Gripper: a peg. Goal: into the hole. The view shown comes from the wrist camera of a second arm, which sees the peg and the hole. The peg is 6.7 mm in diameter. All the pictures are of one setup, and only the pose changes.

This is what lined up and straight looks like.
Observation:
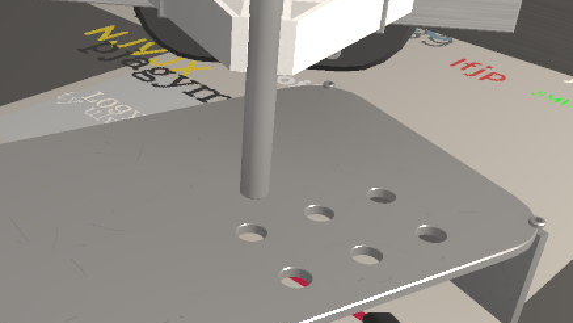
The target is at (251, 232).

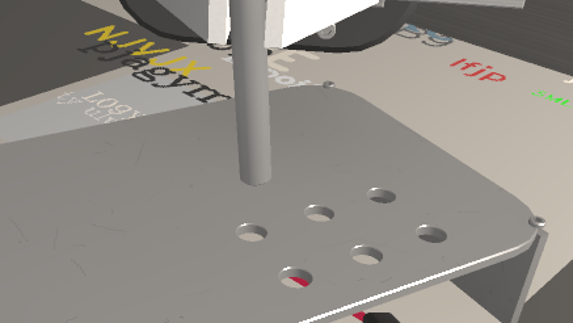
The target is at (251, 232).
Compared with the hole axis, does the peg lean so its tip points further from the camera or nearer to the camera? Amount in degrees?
Further, 1.6°
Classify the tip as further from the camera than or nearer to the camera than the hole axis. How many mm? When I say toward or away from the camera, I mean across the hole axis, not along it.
Nearer, 11.4 mm

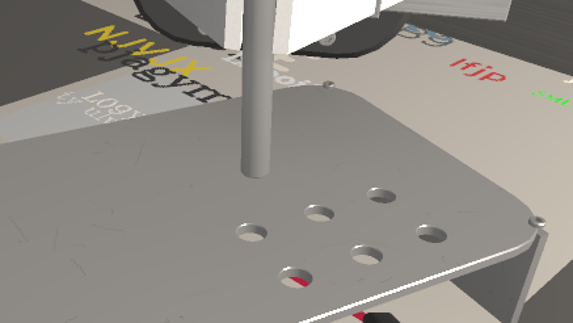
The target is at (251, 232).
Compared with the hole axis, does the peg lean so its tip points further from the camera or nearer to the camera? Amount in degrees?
Further, 0.6°
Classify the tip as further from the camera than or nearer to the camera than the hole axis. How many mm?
Further, 4.1 mm

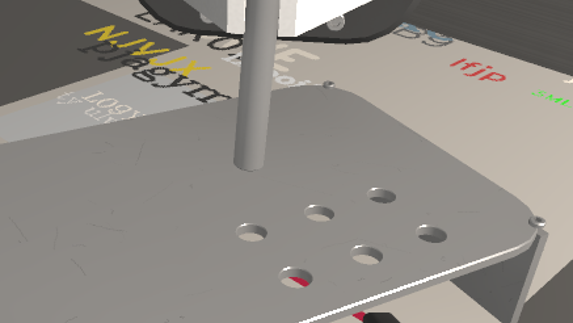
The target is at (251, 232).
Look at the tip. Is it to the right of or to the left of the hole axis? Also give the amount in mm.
Left, 1.7 mm
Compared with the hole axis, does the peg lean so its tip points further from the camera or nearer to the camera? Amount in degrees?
Further, 0.1°
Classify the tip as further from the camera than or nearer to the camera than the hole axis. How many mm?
Nearer, 3.3 mm

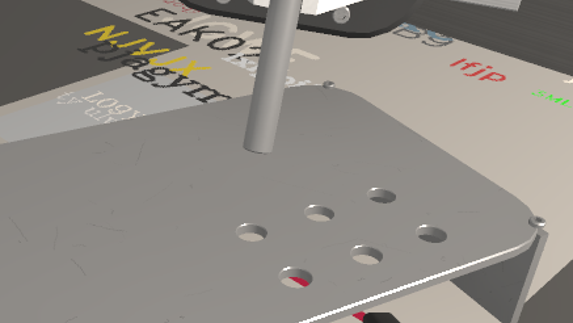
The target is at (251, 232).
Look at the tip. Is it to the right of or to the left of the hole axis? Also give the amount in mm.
0.0 mm
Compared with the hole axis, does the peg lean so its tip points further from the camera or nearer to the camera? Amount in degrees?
Nearer, 16.0°
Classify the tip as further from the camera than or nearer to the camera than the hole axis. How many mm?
Further, 1.3 mm

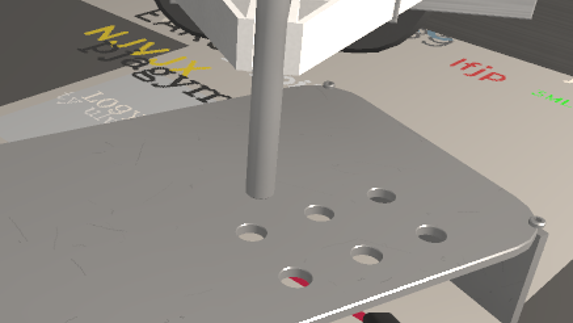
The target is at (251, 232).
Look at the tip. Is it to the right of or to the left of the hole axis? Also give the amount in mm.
Right, 1.3 mm
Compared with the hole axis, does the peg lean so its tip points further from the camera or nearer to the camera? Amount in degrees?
0.0°
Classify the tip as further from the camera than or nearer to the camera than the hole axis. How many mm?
Further, 0.6 mm

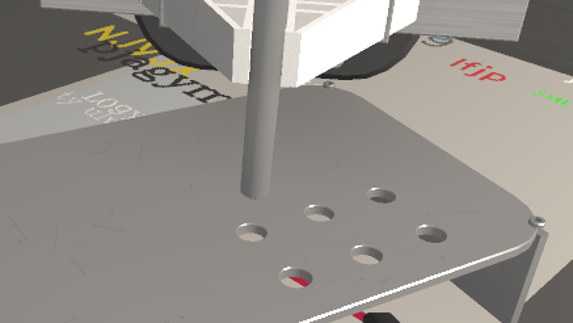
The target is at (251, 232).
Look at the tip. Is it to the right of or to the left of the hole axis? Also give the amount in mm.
0.0 mm
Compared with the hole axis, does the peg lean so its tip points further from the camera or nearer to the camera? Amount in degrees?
Further, 7.1°
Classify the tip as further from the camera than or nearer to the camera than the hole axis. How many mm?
Further, 1.4 mm

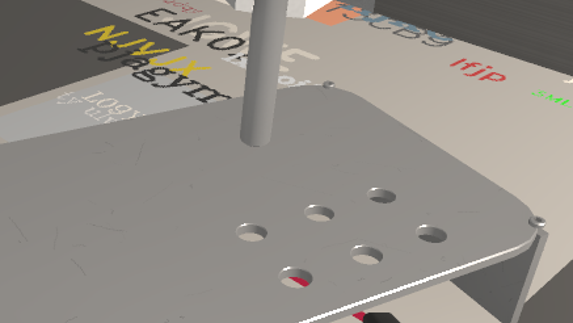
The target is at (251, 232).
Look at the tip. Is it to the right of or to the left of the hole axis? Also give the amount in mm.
Left, 0.6 mm
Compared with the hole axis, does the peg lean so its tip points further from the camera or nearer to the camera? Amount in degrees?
Further, 8.0°
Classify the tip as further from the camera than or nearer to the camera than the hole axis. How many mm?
Nearer, 2.4 mm
